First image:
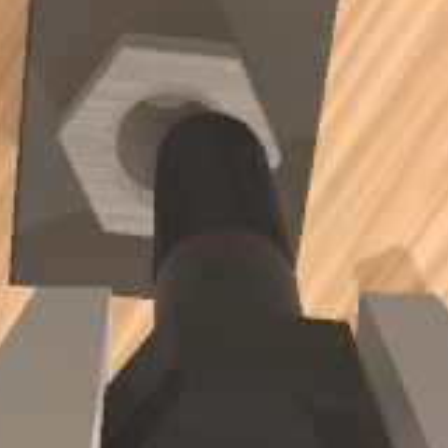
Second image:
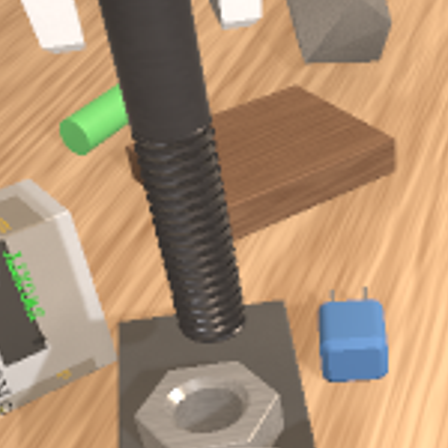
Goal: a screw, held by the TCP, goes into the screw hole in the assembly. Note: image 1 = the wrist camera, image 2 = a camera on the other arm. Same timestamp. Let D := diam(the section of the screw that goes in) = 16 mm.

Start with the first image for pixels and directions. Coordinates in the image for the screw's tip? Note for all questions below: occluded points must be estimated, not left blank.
(211, 163)
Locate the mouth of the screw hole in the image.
(169, 147)
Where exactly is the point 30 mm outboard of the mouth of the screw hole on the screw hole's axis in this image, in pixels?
(170, 213)
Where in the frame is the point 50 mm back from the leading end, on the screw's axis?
(227, 307)
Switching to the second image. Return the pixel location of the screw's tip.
(213, 323)
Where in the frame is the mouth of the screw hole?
(207, 403)
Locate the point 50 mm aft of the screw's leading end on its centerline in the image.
(166, 102)
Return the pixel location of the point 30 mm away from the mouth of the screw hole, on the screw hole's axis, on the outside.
(182, 299)
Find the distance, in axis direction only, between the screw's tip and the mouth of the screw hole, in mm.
19.6 mm
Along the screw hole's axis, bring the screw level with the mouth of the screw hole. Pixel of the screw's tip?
(227, 389)
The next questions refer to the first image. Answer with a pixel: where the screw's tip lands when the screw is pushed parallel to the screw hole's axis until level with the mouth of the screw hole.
(206, 124)
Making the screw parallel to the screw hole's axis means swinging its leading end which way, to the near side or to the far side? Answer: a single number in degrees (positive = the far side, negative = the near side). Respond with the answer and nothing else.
0
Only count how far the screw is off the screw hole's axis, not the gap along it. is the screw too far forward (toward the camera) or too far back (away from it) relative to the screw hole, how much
too far forward, 3.4 mm
